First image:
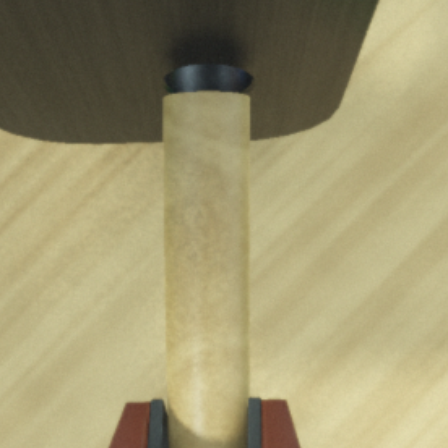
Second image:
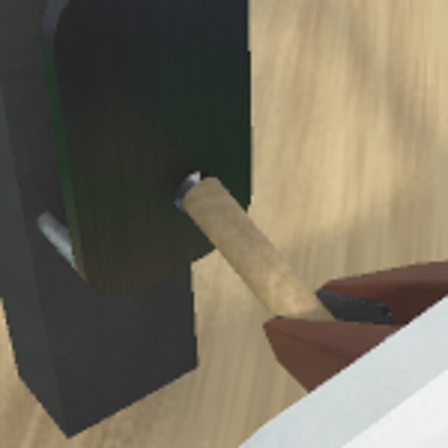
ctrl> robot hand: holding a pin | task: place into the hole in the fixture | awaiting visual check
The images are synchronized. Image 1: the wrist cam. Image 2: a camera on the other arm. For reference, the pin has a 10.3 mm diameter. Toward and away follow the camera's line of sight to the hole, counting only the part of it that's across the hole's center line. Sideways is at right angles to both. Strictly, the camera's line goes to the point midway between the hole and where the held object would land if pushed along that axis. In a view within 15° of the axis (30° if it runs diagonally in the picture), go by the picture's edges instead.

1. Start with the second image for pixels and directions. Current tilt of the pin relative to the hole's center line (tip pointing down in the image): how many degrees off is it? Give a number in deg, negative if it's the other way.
-8.0

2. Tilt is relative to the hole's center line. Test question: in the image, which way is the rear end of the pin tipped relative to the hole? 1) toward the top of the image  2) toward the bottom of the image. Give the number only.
2

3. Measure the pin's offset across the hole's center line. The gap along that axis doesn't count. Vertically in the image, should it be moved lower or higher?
Lower

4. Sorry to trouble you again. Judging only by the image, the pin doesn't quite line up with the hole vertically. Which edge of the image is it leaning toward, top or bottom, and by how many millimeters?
Top, 0.9 mm

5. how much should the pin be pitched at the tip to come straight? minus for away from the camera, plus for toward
-12.7°

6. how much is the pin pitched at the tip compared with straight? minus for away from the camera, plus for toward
+12.7°

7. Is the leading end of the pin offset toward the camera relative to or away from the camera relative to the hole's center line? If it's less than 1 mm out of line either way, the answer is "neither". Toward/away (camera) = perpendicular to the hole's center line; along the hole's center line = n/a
Toward

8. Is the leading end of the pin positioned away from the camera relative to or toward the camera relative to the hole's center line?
Toward
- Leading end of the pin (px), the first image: x=206, y=97
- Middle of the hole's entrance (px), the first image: x=208, y=83
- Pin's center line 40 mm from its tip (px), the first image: x=208, y=421
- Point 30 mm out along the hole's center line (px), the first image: x=208, y=324
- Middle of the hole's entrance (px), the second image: x=194, y=193
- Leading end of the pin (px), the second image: x=200, y=193
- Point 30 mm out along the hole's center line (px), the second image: x=273, y=263
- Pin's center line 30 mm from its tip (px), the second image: x=278, y=287
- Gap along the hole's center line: 2.7 mm
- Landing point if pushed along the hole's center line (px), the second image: x=193, y=187
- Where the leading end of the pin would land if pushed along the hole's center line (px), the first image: x=206, y=77

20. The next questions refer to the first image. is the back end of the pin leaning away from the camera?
yes

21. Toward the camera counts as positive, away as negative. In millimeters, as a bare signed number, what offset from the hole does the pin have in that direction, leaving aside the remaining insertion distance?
1.9

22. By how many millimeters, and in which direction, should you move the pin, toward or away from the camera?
1.9 mm away from the camera
